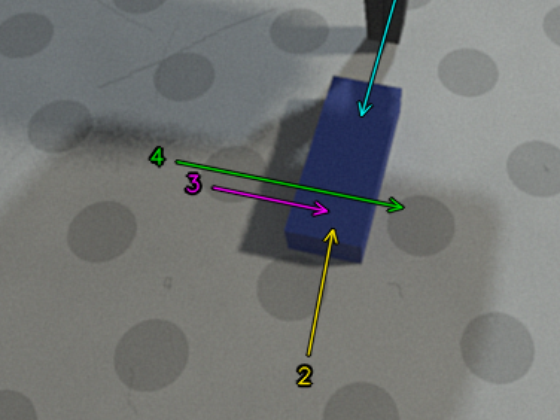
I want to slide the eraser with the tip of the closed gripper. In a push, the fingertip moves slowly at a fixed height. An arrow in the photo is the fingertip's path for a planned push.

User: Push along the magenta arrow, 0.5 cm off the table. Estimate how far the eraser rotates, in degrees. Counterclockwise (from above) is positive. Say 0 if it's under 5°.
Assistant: 24
